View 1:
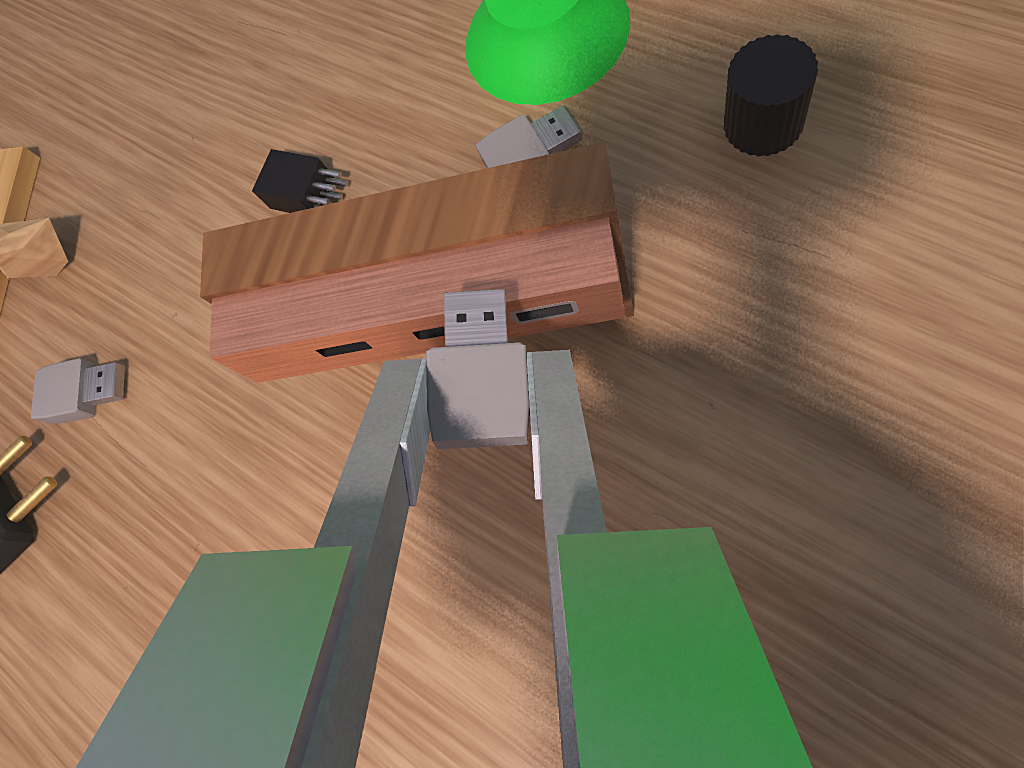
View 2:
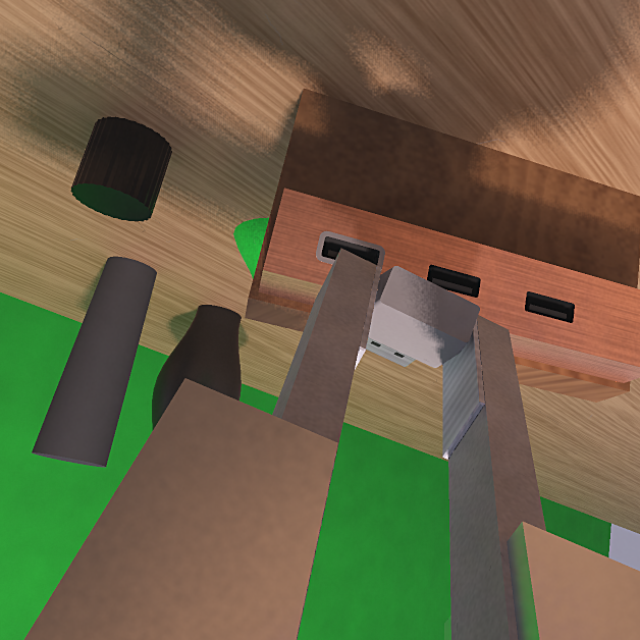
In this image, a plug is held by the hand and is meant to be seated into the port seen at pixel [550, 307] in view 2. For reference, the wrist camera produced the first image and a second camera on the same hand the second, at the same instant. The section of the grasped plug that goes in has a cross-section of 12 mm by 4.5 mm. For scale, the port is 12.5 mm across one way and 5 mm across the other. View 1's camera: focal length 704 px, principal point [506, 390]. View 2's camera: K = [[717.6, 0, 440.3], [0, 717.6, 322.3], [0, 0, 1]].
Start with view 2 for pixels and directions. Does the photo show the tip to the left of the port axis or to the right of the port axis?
Left

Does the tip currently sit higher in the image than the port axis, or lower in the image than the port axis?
Lower

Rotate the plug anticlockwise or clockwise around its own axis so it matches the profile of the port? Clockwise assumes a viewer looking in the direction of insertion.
Anticlockwise

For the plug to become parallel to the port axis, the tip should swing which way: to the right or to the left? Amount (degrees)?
3° right

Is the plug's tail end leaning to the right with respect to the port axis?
Yes

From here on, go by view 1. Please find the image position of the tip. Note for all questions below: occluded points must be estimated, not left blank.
[475, 294]

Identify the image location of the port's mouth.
[344, 349]

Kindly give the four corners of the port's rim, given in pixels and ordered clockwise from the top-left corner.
[314, 350], [364, 340], [373, 348], [324, 357]

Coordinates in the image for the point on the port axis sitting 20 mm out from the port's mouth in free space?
[345, 431]

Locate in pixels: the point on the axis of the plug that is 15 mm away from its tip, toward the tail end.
[477, 366]

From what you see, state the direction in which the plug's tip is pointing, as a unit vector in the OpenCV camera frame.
[-0.05, -0.96, 0.28]

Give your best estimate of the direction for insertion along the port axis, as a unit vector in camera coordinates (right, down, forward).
[-0.09, -0.95, 0.31]

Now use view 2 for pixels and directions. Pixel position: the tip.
[383, 346]

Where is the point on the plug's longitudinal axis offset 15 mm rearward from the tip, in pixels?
[405, 327]

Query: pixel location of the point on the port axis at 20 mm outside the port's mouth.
[591, 280]

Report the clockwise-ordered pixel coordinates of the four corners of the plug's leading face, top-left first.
[361, 325], [412, 349], [405, 367], [353, 344]

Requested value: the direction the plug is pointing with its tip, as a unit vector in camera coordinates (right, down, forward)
[-0.35, 0.28, 0.90]

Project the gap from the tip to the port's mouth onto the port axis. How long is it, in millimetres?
2.3 mm

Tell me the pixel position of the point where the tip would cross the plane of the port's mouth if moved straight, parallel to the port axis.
[381, 349]

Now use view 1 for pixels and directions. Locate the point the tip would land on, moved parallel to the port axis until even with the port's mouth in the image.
[474, 284]
